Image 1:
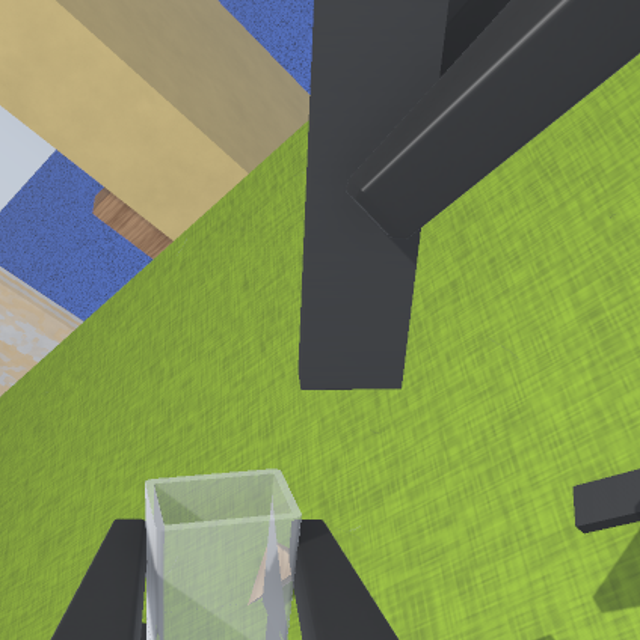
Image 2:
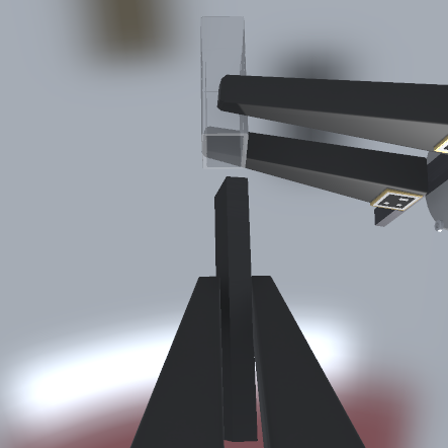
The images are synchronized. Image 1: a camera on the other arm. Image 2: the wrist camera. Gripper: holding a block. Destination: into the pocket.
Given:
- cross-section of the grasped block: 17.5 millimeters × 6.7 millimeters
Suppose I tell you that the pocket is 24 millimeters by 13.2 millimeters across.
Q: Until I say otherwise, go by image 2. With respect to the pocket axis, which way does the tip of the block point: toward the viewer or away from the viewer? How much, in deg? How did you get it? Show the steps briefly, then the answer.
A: If it were straight, the block would be seen about 65° from end-on
It's seen about 68° from end-on
Its rear end leans 68 - 65 = 3° away from the viewer, so its tip points toward the viewer
Answer: Toward, 3°
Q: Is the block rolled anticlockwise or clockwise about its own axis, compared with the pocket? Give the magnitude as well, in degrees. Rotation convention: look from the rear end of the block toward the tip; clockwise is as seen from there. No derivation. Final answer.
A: Clockwise, 12°
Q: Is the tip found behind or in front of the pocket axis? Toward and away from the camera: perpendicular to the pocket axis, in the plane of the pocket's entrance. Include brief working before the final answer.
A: Image 2: tip at (230, 187), pocket at (224, 152)
Image 1: tip at (348, 380), pocket at (221, 498)
Let g be the gap along the axis, d the offset away from image 2's camera, and s the offset to the right in image 2
s ≈ 1.8 mm
In image 2 it looks 11.0 mm out along the axis: 0.88 g + 0.47 d = 11.0
In image 1 it looks 21.5 mm across the axis (right is positive): -0.97 d + 0.26 s = 21.5
Solving: g = 24.1 mm, d = -21.7 mm
Answer: In front
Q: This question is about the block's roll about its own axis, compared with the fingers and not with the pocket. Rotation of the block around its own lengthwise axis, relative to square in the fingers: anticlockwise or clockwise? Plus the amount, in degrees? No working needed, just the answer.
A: Clockwise, 12°
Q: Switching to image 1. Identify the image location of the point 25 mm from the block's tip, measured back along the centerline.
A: (359, 244)
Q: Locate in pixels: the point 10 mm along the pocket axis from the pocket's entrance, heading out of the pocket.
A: (223, 453)
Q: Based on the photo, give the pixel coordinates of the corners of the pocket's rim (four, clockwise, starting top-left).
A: (153, 483), (273, 473), (292, 512), (164, 525)
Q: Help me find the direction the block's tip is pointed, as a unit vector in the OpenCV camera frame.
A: [0.01, 0.83, 0.55]
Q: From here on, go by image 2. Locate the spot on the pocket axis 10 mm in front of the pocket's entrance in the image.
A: (224, 176)
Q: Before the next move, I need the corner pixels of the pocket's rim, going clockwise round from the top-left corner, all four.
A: (205, 136), (243, 135), (241, 166), (207, 167)
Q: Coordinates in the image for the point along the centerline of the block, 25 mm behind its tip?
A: (232, 264)
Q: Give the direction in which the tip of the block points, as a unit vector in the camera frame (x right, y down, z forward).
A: [-0.02, -0.95, 0.30]
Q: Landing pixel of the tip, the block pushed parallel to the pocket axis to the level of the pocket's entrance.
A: (228, 120)
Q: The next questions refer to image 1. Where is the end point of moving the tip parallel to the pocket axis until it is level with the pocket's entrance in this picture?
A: (333, 491)
